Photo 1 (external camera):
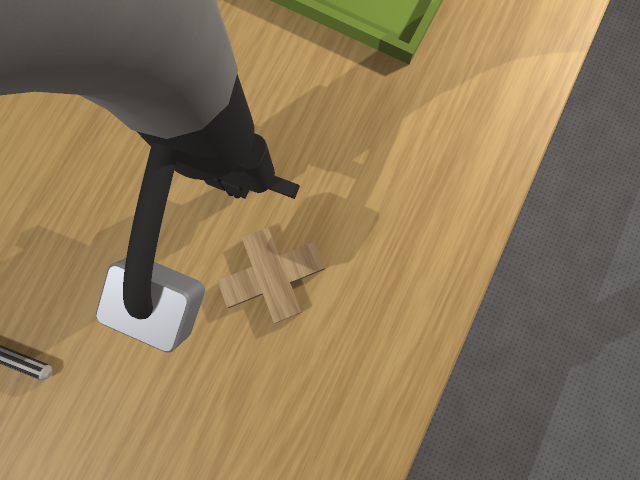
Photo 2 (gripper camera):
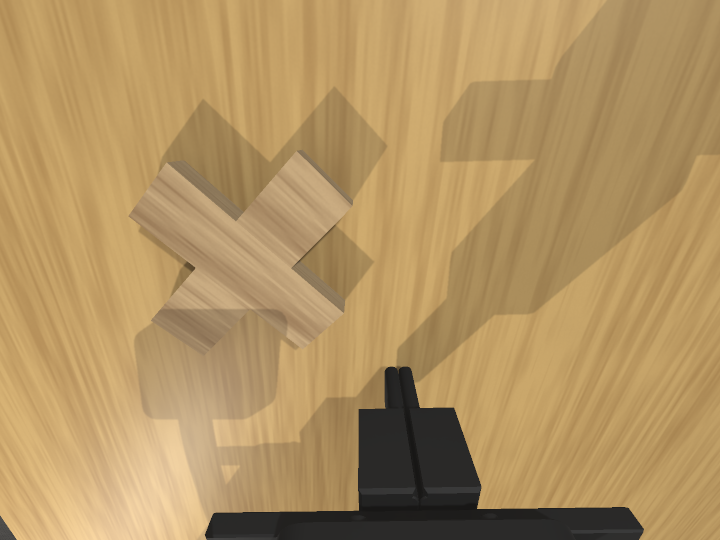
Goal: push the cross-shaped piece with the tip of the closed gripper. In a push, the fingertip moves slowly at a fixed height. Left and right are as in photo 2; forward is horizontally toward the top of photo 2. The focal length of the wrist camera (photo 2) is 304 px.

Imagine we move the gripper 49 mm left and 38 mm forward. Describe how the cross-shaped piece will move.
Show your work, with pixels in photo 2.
The push goes from [397, 384] to [279, 309].
In photo 2, it goes mostly left.
The center of mass is at [248, 262].
The push's line passes below the center of mass.
Pushing left, below the center of mass, turns it clockwise.
Answer: It slides, and turns clockwise by about 5° (seen from above).

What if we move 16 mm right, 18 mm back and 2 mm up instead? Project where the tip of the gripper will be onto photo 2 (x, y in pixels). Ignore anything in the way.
[431, 418]
